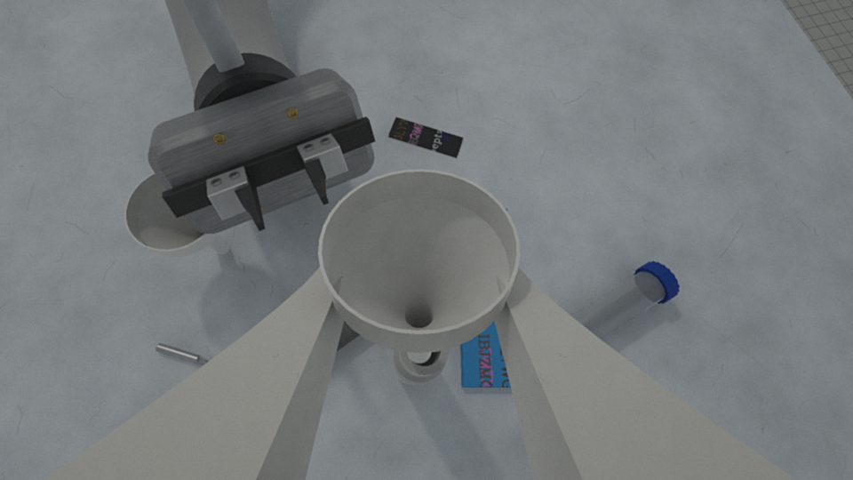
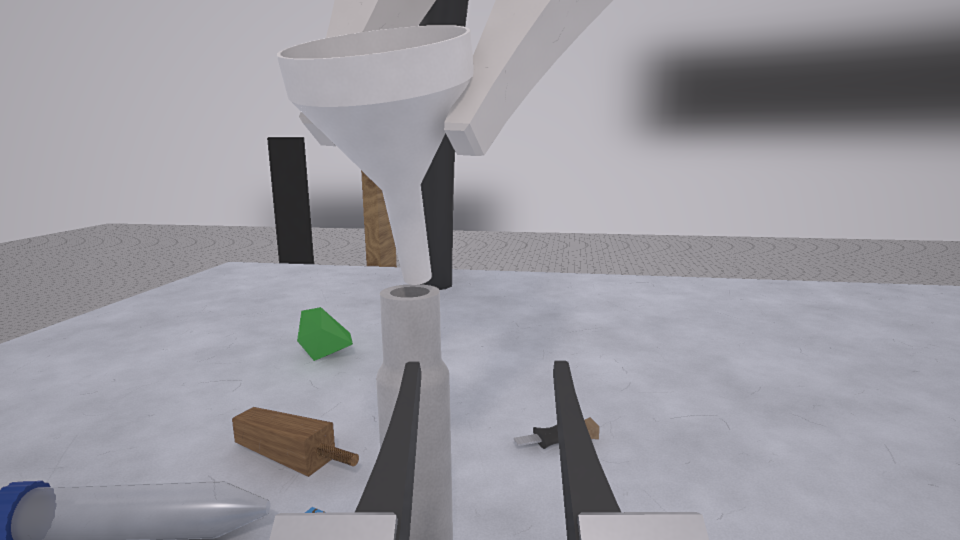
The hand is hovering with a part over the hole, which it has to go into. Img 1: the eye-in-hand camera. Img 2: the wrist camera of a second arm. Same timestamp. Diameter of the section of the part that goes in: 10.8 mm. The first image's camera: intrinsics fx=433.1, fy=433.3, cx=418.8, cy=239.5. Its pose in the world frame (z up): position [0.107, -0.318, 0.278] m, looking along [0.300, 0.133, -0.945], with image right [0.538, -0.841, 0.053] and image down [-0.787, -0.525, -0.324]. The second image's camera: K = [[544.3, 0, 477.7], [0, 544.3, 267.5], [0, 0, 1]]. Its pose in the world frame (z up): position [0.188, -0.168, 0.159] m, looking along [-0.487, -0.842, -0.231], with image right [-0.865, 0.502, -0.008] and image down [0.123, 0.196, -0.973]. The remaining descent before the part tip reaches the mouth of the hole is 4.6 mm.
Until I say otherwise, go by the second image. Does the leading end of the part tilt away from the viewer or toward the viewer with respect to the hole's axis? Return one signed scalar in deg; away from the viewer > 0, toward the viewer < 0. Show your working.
If it were straight, the part would be seen about 76° from end-on
It's seen about 60° from end-on
Its top leans 76 - 60 = 16° toward the viewer, so its leading end points away from the viewer
Answer: 16
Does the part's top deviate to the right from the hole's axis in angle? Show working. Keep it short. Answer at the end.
Leading end at [417, 277]
50 mm back along its center line: [388, 114]
If it were straight, that would be at [411, 108]
The difference has a component of 23.1 px to the left
At about 3.69 px/mm, that's 23.1 / 3.69 = 6.3 mm
Its top leans asin(6.3 / 50) = 7° that way, so its leading end points to the right
Answer: no
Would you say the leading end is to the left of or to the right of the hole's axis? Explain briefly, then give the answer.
Leading end at [417, 277], hole at [409, 291]
Gap along the axis ≈ 4.6 mm
Pushed straight in, it lands at [418, 291]
Its miss has a component of 8.2 px to the right
Scale that way ≈ 3.26 px/mm
Offset = 8.2 / 3.26 = 2.5 mm
Answer: right
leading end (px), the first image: [419, 351]
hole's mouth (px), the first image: [424, 349]
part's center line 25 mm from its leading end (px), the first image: [419, 321]
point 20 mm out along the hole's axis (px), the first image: [428, 343]
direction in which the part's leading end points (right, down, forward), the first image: [0.00, 0.59, 0.81]
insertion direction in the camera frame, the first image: [-0.05, 0.32, 0.94]
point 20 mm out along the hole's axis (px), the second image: [407, 227]
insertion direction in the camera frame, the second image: [0.01, 0.97, 0.23]
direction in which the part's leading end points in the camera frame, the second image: [0.10, 0.86, 0.50]
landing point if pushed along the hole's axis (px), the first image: [418, 352]
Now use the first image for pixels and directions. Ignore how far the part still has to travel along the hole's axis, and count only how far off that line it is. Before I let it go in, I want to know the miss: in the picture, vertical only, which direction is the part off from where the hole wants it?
Down
